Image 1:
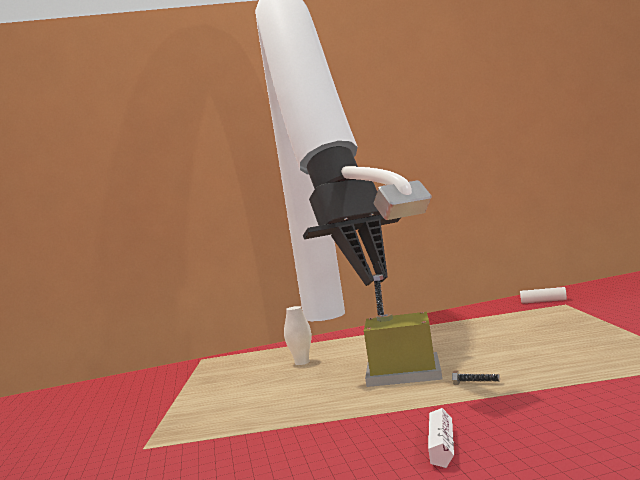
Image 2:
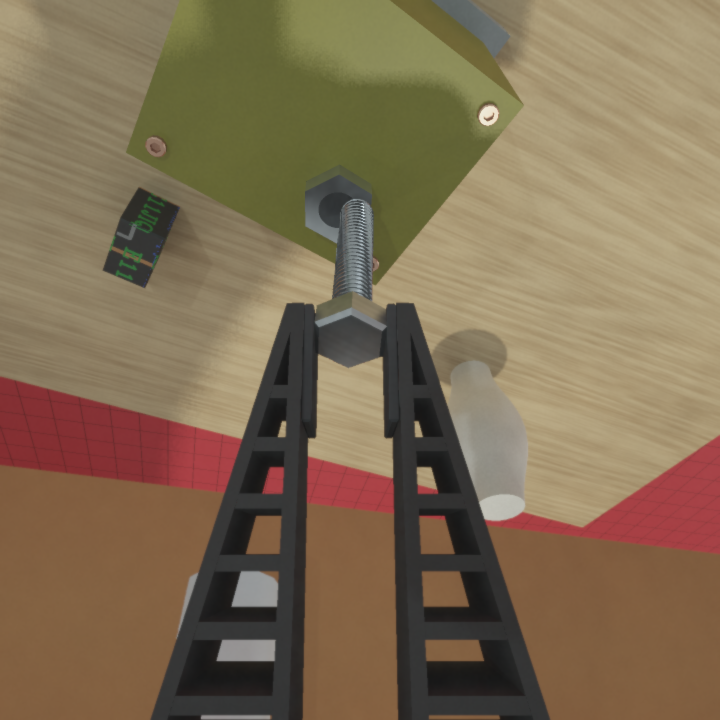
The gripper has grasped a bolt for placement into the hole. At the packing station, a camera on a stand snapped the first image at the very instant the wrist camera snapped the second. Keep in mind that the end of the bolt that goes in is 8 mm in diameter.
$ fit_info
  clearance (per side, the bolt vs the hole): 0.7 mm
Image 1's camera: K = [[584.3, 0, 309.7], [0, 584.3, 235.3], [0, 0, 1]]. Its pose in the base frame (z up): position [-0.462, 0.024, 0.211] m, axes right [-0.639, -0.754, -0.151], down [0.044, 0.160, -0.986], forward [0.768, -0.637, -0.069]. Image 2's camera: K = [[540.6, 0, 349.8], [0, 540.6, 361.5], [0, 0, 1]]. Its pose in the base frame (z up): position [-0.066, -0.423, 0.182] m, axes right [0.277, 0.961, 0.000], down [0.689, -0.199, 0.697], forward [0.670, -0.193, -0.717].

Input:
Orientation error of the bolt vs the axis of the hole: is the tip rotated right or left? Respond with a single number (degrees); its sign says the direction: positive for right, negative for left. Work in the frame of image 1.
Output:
-2
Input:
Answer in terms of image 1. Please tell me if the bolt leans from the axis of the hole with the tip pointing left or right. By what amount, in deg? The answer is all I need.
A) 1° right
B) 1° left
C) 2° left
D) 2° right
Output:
C
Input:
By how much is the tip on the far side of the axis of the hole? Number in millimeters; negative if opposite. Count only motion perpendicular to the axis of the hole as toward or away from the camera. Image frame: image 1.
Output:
-2.2
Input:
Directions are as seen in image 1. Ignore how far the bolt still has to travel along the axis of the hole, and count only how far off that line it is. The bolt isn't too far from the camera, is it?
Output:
No, it isn't.
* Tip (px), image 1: (380, 314)
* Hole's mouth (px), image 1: (384, 315)
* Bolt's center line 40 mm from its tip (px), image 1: (376, 279)
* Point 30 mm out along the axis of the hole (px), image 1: (380, 289)
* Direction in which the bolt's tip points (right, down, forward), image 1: [0.12, 0.99, 0.06]
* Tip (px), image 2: (357, 213)
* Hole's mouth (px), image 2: (338, 210)
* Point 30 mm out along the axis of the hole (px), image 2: (335, 285)
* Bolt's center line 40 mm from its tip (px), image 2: (350, 322)
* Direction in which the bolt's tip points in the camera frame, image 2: [0.04, -0.69, 0.72]
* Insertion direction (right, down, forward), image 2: [0.00, -0.70, 0.72]
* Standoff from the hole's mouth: 1.4 mm
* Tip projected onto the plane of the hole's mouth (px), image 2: (357, 210)
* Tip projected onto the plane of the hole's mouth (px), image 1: (381, 316)
